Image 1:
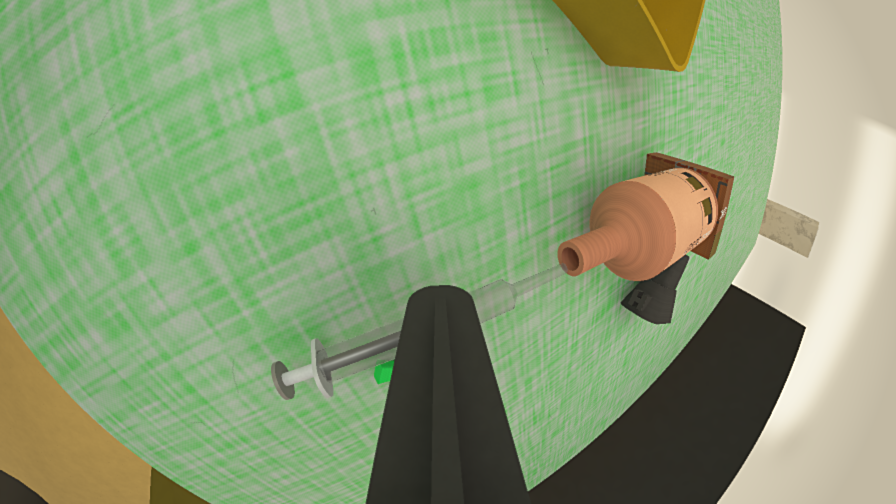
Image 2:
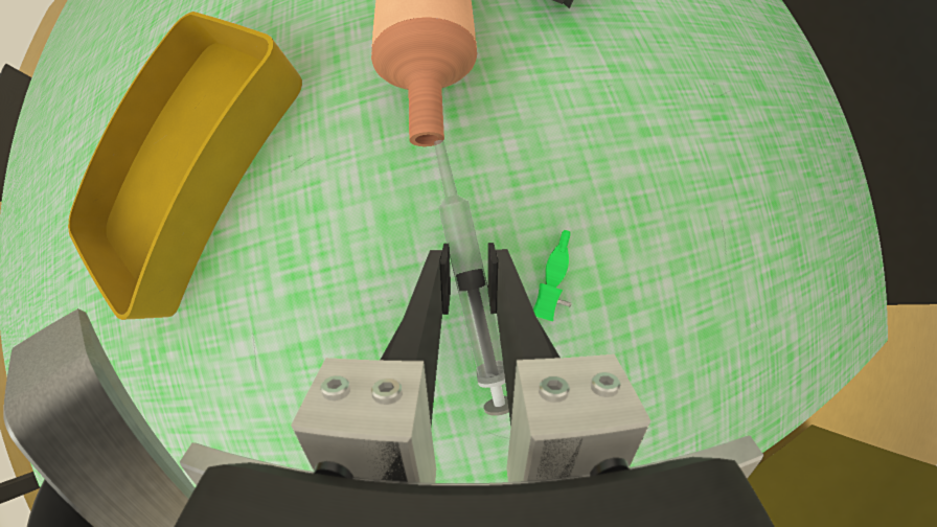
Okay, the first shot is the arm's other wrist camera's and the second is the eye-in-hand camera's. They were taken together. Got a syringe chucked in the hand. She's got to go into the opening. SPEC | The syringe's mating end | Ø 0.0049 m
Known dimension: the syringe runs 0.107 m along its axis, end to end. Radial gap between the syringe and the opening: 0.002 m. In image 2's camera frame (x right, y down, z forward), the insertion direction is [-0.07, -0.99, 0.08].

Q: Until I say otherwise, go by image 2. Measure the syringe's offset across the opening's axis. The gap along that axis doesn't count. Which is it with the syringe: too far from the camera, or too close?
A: Too far from the camera, 1.3 mm.
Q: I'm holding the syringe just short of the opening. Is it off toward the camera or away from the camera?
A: It's off away from the camera.
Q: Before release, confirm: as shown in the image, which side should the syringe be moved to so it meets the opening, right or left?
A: Left
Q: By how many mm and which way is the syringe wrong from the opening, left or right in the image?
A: 4.4 mm right
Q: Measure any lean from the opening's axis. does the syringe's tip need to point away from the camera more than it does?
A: yes
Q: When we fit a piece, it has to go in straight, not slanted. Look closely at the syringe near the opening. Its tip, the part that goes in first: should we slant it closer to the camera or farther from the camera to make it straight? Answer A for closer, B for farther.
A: B
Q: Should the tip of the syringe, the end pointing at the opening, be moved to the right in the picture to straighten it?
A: Yes
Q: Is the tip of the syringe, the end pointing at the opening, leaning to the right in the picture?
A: No
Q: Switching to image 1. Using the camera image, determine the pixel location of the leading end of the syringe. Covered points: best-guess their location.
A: [564, 267]
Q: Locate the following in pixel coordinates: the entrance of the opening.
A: [570, 259]
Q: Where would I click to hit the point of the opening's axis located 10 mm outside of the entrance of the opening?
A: [550, 267]
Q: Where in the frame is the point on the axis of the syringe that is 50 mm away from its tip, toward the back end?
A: [438, 323]
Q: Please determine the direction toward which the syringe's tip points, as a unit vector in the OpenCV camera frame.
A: [0.92, -0.35, 0.19]
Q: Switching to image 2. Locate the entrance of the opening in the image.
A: [426, 139]
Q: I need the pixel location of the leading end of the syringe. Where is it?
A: [438, 141]
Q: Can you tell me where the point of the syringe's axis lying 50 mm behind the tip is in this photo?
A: [468, 271]
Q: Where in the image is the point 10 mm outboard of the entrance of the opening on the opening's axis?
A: [427, 164]
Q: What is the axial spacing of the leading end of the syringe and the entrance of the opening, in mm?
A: 0.5 mm
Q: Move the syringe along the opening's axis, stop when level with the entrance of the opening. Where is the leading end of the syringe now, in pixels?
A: [438, 140]
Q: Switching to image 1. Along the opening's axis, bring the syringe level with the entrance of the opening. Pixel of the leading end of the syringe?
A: [565, 267]
